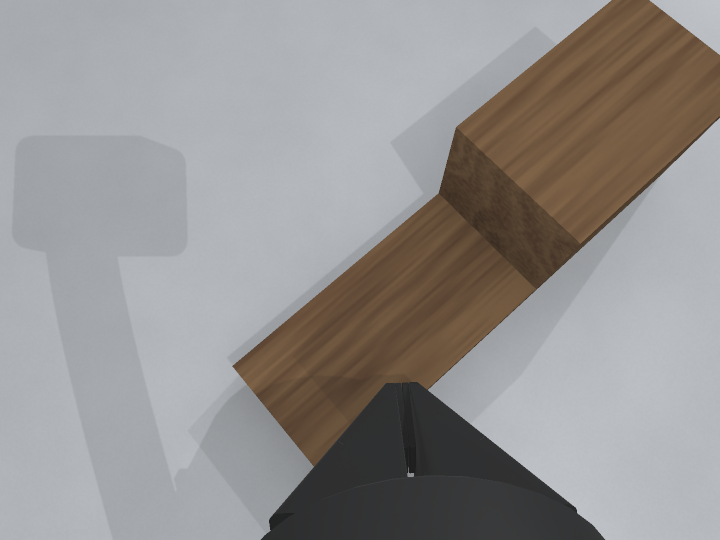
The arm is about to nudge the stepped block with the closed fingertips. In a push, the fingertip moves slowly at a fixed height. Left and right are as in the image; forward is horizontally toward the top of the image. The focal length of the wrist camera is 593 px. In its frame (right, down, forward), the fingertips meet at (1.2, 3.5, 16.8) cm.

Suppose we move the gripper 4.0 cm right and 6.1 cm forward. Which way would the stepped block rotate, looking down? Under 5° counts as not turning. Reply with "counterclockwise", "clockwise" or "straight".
straight
